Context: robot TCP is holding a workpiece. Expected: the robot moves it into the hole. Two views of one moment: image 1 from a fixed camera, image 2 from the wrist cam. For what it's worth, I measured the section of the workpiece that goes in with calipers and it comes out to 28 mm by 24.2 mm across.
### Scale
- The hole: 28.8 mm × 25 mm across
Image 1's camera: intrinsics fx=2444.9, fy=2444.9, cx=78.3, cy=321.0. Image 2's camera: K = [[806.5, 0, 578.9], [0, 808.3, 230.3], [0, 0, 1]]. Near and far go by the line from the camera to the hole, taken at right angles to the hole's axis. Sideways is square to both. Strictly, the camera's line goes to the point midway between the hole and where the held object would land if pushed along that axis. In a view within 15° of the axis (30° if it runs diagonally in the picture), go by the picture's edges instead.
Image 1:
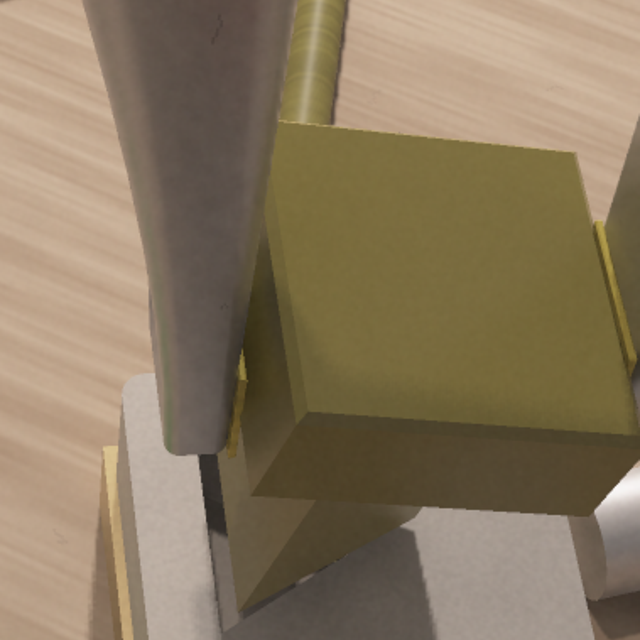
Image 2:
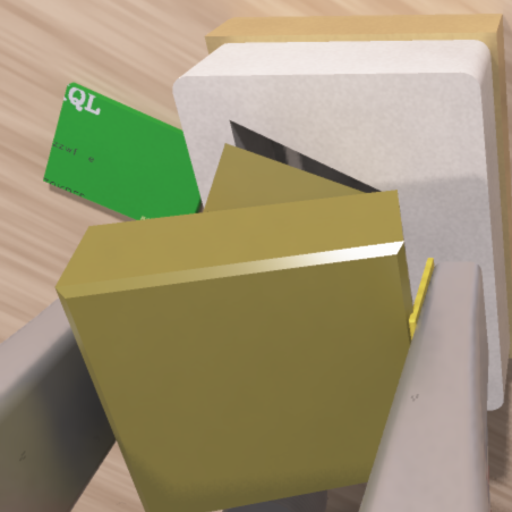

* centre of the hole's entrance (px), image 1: [275, 522]
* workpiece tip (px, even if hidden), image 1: [285, 515]
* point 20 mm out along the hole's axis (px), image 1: [291, 435]
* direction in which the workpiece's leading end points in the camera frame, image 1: [-0.26, 0.55, 0.80]
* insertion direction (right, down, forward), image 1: [-0.02, 0.56, 0.83]
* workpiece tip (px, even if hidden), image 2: [292, 207]
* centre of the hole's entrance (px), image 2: [293, 193]
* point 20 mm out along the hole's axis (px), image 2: [255, 250]
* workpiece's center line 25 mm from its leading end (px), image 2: [282, 283]
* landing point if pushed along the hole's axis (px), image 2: [297, 199]
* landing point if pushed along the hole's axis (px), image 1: [282, 529]
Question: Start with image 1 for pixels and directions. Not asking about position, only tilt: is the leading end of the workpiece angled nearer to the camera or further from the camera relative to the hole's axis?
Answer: nearer
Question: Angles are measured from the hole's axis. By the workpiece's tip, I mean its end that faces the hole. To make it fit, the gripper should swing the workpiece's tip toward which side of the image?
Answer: Right
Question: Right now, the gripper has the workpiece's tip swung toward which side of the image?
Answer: Left
